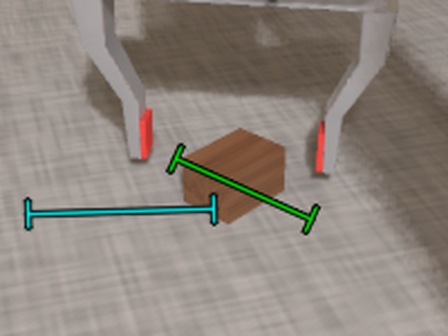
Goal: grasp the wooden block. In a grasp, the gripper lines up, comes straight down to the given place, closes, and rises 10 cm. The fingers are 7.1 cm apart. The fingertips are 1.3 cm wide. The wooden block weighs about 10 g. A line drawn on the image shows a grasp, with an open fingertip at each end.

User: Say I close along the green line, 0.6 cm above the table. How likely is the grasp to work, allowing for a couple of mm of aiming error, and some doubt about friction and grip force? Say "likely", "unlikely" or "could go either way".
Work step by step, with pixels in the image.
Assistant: Open fingertips: (175, 158) and (311, 219)
Way in: clear.
The fingers overlap it by 1.4 cm from their tips.
Width at the pads: 2.4 cm
Once gripped, the pads press on it head-on.
Weight: about 10 g
Center of mass: (234, 174), 0.1 cm horizontally from the middle of where it's gripped
The pads can hold that.
Answer: likely
